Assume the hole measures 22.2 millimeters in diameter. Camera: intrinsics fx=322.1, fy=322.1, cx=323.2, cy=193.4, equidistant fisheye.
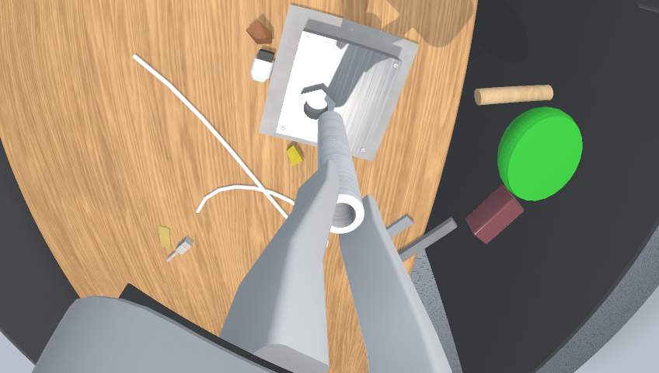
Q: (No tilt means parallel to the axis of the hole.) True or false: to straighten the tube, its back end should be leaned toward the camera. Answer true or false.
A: false
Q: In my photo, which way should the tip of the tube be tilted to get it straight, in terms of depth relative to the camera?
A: Toward the camera
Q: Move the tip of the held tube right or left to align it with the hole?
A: left
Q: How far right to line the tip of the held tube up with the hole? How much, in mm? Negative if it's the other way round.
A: -12
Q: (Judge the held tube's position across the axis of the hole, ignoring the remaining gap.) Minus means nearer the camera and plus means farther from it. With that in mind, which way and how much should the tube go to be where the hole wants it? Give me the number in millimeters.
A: -4 mm
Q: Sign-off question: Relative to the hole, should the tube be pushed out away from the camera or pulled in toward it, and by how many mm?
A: In toward the camera, 4 mm
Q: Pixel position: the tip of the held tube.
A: (330, 122)
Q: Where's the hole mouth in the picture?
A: (315, 108)
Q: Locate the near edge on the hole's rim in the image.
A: (315, 96)
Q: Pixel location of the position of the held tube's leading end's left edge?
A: (317, 123)
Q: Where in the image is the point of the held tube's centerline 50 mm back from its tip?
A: (333, 144)
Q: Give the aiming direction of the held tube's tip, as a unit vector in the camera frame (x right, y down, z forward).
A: [-0.01, -0.50, 0.87]
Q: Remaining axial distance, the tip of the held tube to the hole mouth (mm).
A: Unclear at this size: probably 2 to 33 mm. A closer look would settle it.
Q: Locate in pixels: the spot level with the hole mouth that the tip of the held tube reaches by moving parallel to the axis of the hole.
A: (329, 111)
